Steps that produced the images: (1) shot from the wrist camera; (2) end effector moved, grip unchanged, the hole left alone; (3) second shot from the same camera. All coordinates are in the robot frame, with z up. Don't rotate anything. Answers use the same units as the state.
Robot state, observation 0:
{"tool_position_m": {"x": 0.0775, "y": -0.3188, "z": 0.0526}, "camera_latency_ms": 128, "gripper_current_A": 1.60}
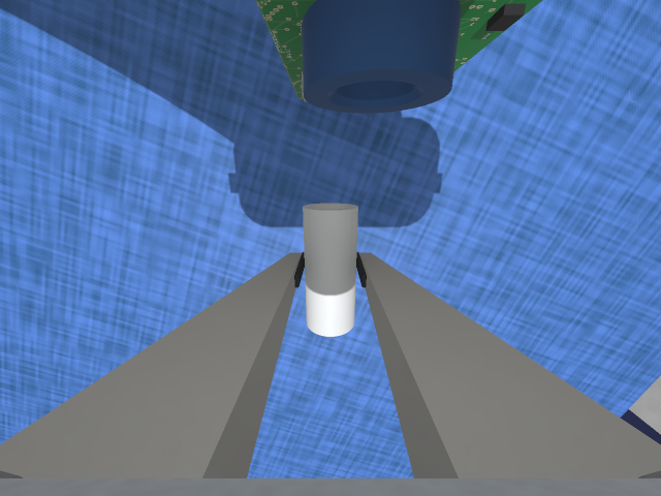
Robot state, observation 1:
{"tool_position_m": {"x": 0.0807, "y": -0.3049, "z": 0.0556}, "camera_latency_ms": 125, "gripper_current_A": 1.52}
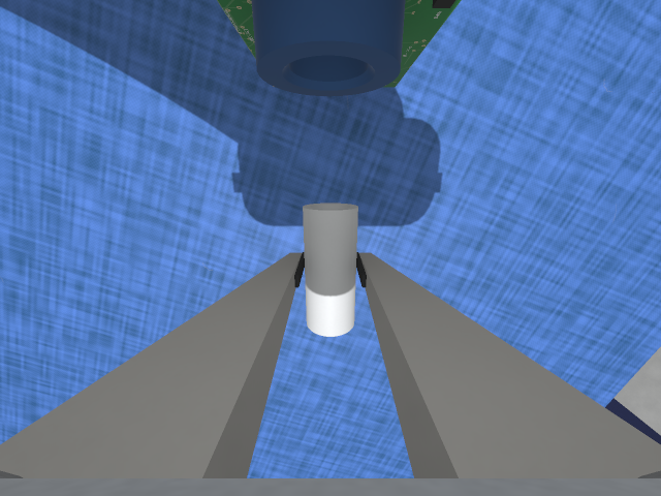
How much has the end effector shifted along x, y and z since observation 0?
{"x": 0.0032, "y": 0.0139, "z": 0.0030}
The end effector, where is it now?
{"x": 0.0807, "y": -0.3049, "z": 0.0556}
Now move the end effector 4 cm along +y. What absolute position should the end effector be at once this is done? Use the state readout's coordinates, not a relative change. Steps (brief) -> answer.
Now at {"x": 0.0807, "y": -0.3049, "z": 0.0556}
Move by {"x": 0.0000, "y": 0.0400, "z": 0.0000}
x: 0.0807 + 0.0000 = 0.0807
y: -0.3049 + 0.0400 = -0.2649
z: 0.0556 + 0.0000 = 0.0556
So: {"x": 0.0807, "y": -0.2649, "z": 0.0556}
